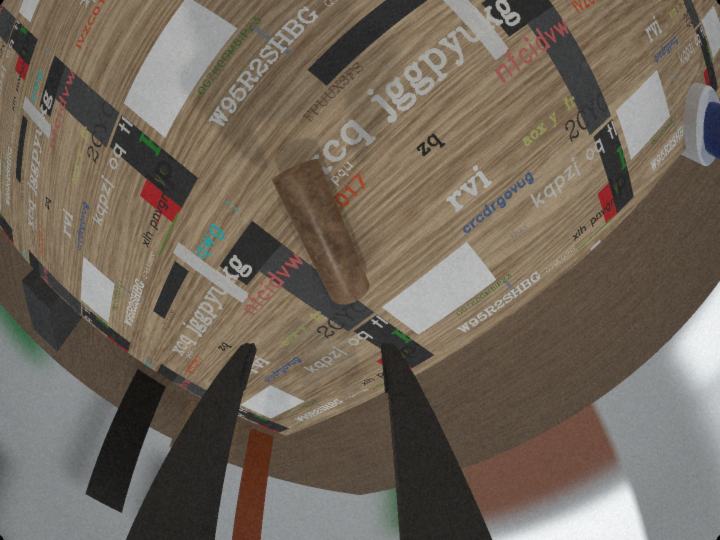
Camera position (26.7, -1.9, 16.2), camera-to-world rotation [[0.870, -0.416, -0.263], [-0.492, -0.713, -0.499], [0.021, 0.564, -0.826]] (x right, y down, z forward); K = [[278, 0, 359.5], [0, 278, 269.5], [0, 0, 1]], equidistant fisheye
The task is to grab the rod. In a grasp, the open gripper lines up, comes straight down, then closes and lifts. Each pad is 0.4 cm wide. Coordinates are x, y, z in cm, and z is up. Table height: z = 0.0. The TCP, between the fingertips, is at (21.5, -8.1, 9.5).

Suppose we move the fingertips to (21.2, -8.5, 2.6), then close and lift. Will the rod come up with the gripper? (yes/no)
no

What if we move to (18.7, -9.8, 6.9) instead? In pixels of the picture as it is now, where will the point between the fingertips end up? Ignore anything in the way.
(295, 342)

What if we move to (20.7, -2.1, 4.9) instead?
(237, 184)

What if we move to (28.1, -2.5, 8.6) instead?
(412, 99)

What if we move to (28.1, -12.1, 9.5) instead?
(506, 340)

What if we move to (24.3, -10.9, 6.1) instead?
(404, 305)

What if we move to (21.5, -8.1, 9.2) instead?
(317, 340)

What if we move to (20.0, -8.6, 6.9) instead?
(302, 318)

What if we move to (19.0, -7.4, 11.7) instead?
(242, 400)
